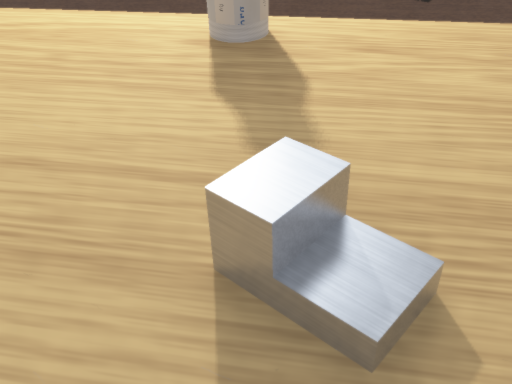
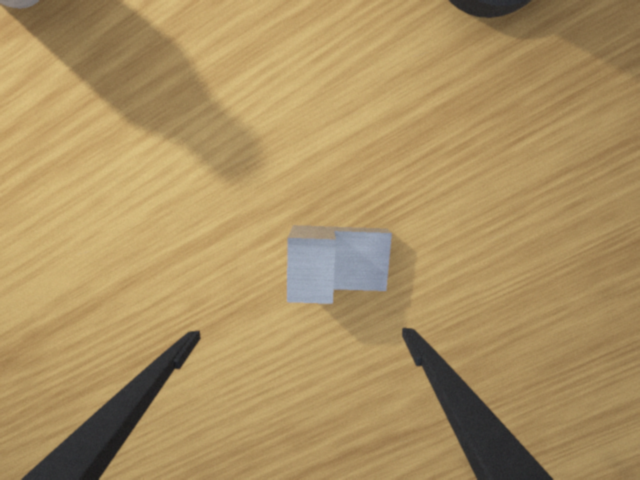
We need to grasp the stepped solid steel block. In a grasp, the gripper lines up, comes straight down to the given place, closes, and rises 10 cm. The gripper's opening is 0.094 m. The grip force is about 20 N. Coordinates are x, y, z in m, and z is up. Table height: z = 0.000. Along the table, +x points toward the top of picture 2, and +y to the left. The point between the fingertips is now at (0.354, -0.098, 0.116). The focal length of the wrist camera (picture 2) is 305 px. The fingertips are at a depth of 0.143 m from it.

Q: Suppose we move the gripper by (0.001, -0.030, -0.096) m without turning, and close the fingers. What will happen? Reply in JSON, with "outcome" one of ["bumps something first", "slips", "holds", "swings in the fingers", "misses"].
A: {"outcome": "holds"}

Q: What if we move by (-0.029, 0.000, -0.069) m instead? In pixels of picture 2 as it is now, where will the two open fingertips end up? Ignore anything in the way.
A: (241, 317) and (373, 315)

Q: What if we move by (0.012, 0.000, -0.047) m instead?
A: (228, 273) and (382, 271)

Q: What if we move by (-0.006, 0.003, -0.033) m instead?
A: (218, 312) and (381, 309)

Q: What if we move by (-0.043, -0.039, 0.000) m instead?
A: (286, 409) and (474, 407)

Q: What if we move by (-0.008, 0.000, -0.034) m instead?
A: (224, 314) and (385, 311)

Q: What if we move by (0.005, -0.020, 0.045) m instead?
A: (209, 395) and (501, 391)
